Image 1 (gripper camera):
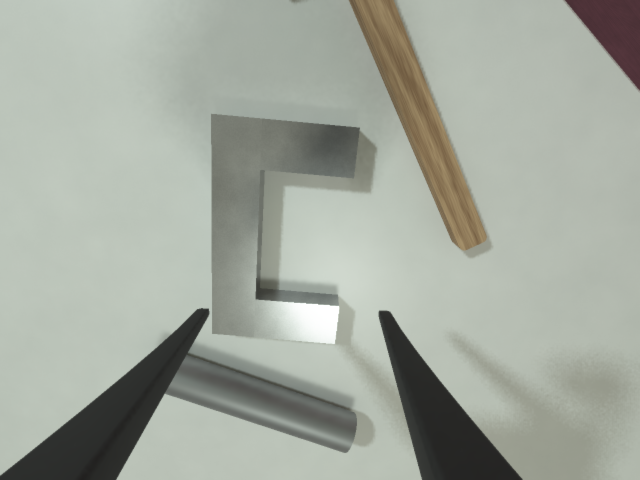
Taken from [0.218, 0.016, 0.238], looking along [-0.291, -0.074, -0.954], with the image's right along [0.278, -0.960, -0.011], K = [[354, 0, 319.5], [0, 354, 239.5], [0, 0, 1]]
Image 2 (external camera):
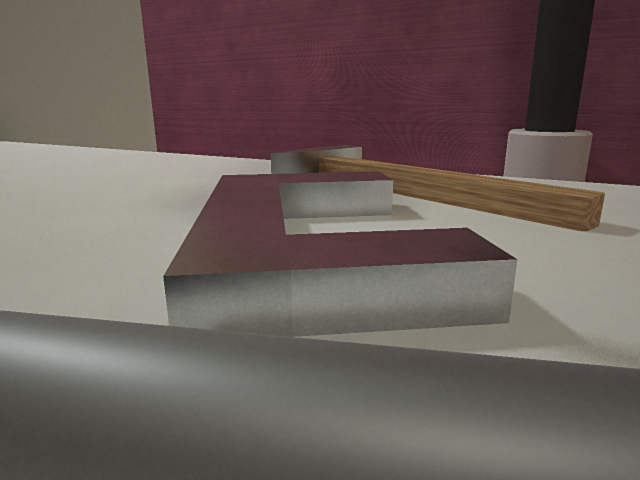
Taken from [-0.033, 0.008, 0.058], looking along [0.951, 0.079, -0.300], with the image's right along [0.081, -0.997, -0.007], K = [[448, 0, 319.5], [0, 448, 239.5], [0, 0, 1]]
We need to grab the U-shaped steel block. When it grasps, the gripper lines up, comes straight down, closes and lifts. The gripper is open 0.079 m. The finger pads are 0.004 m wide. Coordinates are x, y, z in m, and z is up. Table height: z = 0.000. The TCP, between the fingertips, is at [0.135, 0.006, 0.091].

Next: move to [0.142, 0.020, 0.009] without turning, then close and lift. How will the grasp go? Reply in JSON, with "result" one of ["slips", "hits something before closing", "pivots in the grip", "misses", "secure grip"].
{"result": "hits something before closing"}

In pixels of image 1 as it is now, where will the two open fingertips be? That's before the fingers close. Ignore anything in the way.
[228, 238] and [345, 239]

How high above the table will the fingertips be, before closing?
0.009 m

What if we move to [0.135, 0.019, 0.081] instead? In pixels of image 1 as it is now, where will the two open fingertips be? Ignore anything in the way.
[190, 294] and [350, 296]

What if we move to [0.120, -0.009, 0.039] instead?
[253, 296] and [381, 298]

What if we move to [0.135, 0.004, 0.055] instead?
[232, 281] and [373, 283]

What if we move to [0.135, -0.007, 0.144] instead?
[198, 401] and [440, 404]

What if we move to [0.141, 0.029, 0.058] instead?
[188, 261] and [333, 263]

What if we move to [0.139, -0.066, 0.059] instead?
[354, 310] and [495, 312]
